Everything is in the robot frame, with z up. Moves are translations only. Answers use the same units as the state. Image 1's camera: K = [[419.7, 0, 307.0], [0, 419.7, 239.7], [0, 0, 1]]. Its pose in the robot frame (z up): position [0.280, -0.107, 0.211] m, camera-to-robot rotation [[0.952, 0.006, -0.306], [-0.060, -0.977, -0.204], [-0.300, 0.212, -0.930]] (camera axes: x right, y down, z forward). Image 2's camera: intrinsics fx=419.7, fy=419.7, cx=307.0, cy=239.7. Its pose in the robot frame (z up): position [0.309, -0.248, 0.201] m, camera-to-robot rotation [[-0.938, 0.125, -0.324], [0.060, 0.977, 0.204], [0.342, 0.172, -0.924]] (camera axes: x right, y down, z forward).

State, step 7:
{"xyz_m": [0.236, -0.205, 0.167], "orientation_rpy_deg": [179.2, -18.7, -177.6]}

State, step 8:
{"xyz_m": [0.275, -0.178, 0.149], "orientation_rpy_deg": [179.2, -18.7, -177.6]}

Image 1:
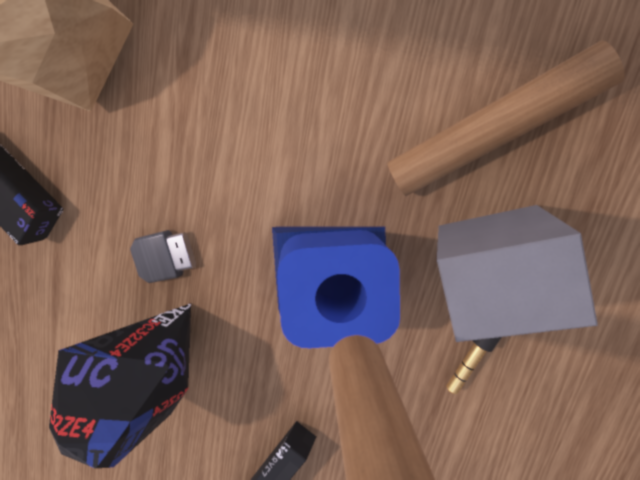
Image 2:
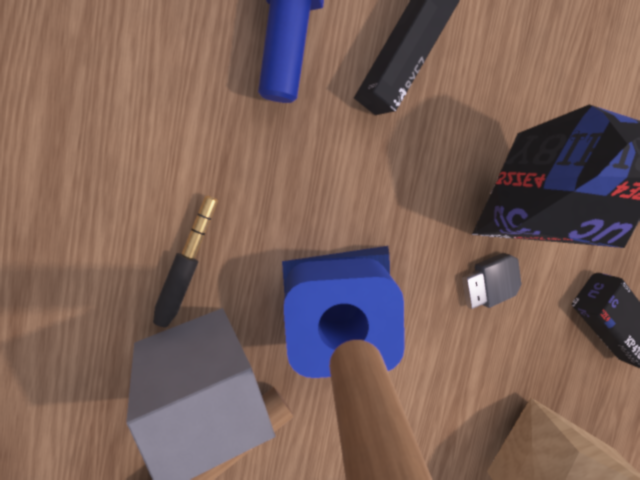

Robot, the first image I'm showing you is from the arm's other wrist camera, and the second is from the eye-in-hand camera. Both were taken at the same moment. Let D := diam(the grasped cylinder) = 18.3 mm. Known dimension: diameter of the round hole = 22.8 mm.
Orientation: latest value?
[179.2, -18.7, -177.6]
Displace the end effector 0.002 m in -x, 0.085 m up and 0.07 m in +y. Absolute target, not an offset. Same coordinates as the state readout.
[0.273, -0.108, 0.234]
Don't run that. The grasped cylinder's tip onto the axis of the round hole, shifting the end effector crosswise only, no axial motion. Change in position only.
[0.000, 0.006, 0.000]
